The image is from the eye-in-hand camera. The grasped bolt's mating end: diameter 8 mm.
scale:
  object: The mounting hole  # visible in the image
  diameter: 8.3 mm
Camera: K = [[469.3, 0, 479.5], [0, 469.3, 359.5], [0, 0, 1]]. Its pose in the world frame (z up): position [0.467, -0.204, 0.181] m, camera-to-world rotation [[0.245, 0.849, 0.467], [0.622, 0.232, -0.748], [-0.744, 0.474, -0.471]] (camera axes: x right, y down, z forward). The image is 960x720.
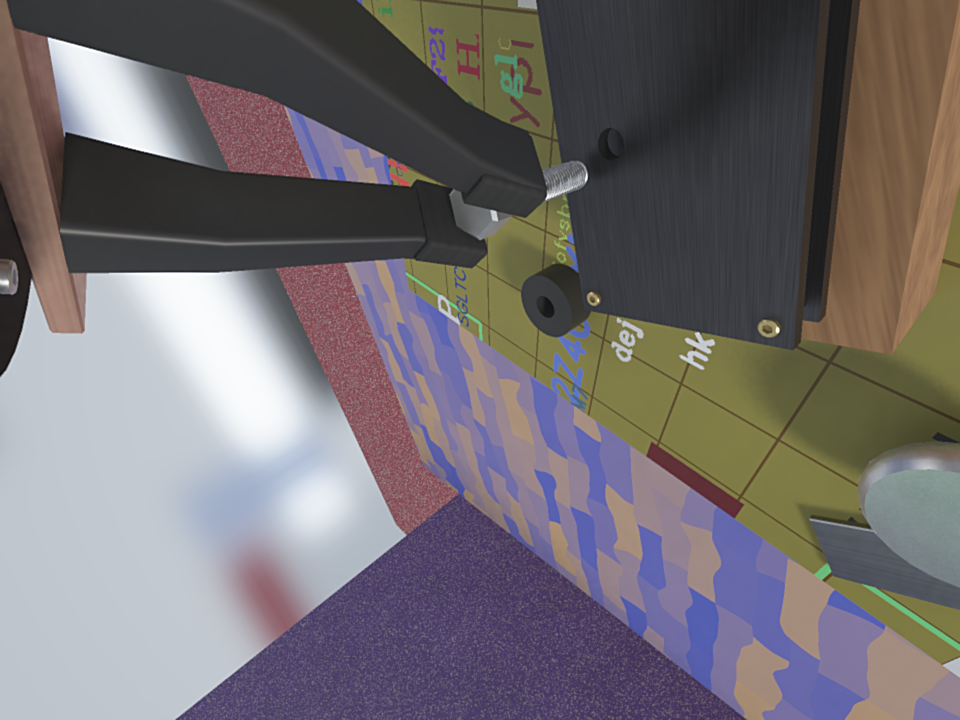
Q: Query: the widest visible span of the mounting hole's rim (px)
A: 33
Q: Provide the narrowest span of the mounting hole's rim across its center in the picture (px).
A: 26
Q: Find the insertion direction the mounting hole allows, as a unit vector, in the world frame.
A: [0.00, 0.00, -1.00]
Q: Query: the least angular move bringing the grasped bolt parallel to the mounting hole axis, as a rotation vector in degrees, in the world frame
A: [11, 6, 0]
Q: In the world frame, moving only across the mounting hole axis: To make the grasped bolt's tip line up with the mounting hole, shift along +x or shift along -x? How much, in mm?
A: 6.2 mm -x
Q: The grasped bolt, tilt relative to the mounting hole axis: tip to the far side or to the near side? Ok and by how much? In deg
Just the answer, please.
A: 12° to the far side
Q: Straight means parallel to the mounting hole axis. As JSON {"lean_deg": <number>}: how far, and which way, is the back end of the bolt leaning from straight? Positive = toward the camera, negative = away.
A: {"lean_deg": 12}
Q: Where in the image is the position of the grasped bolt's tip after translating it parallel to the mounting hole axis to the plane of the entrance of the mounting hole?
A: (585, 170)
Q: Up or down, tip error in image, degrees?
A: Down 4°
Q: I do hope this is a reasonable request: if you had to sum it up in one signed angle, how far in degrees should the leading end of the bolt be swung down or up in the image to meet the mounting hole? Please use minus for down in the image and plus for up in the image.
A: +4°
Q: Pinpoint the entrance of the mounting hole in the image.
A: (610, 144)
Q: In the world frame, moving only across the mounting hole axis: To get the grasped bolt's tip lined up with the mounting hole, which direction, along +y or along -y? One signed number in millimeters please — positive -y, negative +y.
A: -9.6
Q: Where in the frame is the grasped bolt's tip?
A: (575, 175)
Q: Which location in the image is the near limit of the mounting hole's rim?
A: (622, 138)
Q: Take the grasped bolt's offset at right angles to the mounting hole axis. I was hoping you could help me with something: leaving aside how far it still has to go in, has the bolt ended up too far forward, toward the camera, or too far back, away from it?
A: back
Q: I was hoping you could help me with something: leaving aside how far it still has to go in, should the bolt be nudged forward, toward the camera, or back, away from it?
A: forward
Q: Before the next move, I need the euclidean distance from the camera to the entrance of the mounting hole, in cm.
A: 14.3 cm
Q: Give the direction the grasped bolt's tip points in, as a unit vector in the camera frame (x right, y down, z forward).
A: [0.63, -0.41, 0.66]
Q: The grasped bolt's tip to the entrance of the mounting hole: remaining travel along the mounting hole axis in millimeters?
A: 4.3 mm
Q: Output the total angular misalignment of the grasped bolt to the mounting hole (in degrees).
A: 13
